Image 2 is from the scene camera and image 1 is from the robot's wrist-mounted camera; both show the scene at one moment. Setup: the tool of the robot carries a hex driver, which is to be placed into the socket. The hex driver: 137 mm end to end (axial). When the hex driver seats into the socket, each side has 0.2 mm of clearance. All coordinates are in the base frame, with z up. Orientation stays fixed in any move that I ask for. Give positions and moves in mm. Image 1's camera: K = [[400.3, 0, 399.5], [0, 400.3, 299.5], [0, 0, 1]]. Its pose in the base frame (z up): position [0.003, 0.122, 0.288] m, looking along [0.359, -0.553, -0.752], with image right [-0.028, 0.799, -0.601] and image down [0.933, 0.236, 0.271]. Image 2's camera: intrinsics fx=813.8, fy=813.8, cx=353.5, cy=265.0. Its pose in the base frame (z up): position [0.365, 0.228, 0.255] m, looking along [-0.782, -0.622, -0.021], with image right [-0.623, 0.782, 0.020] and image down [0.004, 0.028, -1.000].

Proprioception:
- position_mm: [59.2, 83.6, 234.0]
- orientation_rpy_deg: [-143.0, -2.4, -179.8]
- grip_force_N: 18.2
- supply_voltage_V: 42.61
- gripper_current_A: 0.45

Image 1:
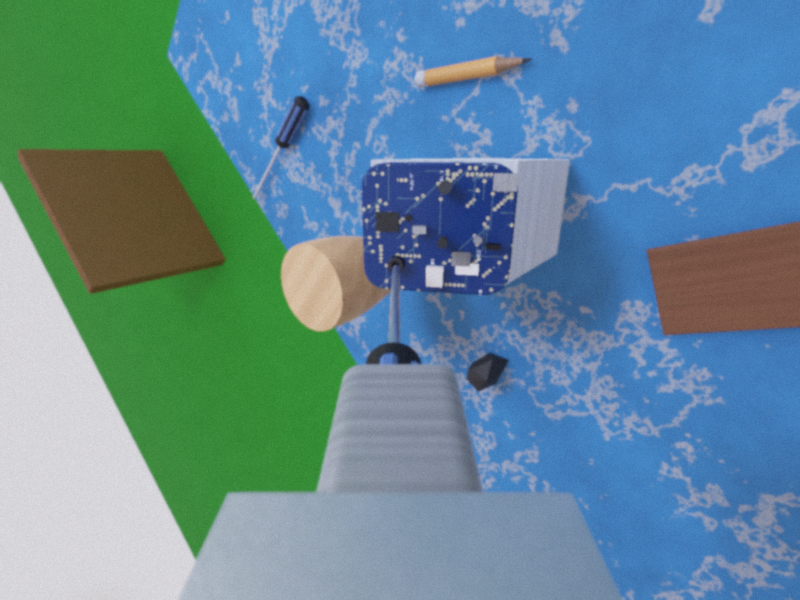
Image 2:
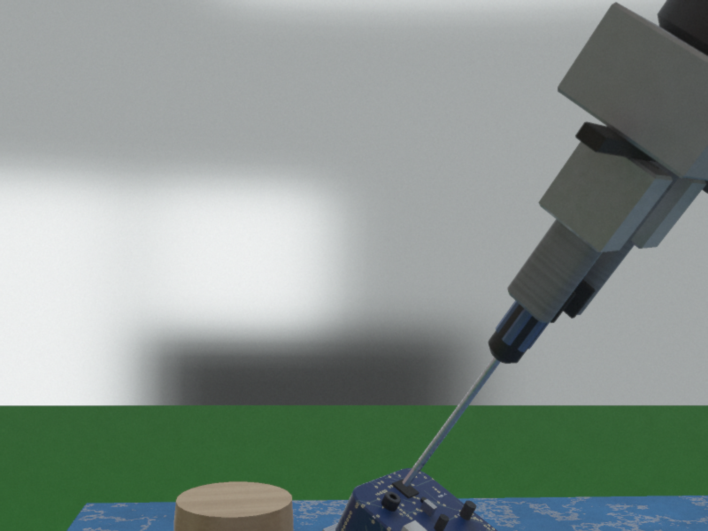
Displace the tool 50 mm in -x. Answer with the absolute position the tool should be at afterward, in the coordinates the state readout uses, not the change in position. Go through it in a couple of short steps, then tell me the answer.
Now at [59.2, 83.6, 234.0]
Move by [-50.0, 0.0, 0.0]
x: 59.2 - 50.0 = 9.2
y: 83.6 + 0.0 = 83.6
z: 234.0 + 0.0 = 234.0
Final answer: [9.2, 83.6, 234.0]
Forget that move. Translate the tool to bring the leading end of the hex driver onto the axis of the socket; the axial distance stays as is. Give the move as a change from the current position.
[1.2, -1.9, 1.0]
